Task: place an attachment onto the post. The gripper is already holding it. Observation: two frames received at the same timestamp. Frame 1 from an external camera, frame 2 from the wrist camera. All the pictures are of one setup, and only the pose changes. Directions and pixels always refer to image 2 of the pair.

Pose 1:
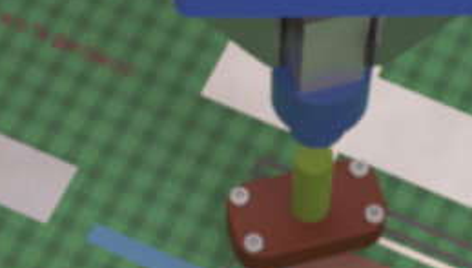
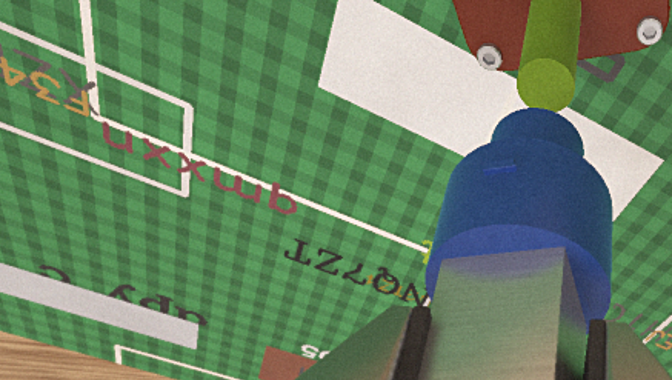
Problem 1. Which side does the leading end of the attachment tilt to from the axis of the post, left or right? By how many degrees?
0°

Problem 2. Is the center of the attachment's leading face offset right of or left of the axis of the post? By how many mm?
0.0 mm

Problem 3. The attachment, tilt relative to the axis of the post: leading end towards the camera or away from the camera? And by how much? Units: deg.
0°

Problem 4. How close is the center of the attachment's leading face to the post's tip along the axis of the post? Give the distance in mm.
22.0 mm

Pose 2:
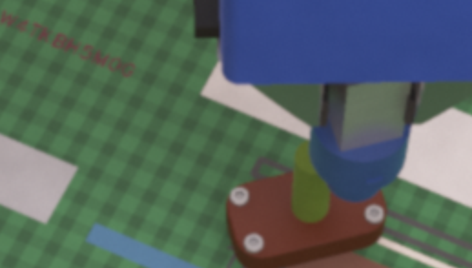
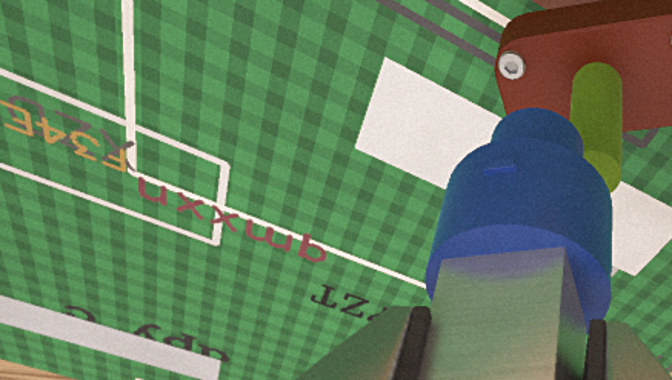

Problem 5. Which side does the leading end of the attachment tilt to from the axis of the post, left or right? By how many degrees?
0°

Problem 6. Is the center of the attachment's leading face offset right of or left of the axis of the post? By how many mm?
12.1 mm left

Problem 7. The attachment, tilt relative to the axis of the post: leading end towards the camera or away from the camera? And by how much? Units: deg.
0°

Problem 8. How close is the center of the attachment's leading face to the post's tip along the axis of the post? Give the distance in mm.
9.6 mm

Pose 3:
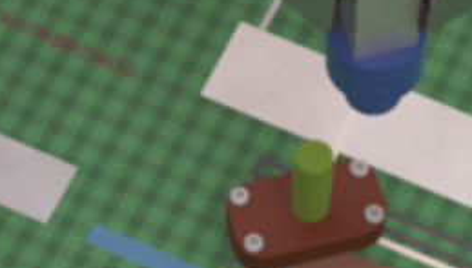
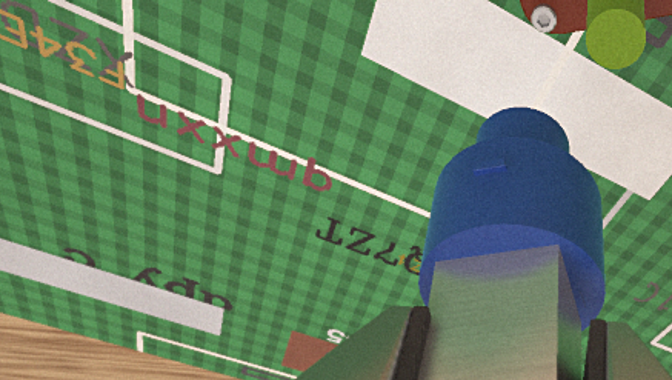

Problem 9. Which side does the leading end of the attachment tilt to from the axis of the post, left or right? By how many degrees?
2° left

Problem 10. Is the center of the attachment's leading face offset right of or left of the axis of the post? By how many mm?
17.5 mm left

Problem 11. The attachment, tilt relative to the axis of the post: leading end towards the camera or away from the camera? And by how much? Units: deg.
0°

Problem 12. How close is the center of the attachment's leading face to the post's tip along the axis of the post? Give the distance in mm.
27.9 mm

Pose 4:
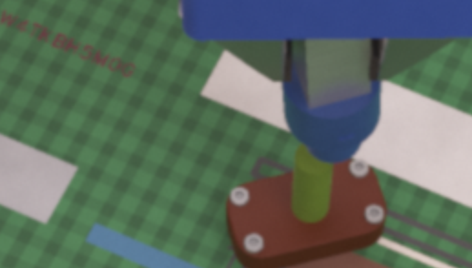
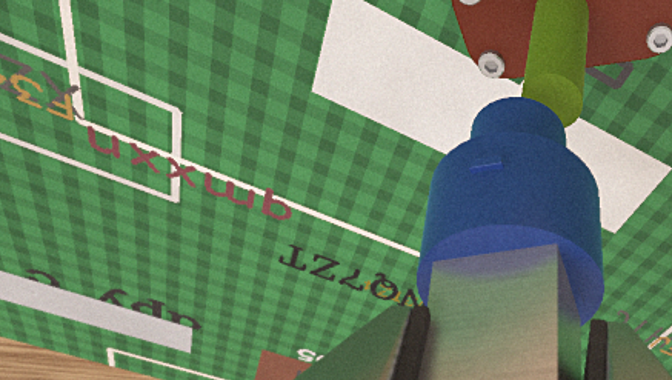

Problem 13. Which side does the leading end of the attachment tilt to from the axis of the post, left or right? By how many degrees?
4° left

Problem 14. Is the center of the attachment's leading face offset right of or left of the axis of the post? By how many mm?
5.6 mm left

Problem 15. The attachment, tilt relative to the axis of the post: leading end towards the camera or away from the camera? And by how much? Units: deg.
1° towards

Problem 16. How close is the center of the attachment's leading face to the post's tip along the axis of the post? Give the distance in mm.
12.3 mm
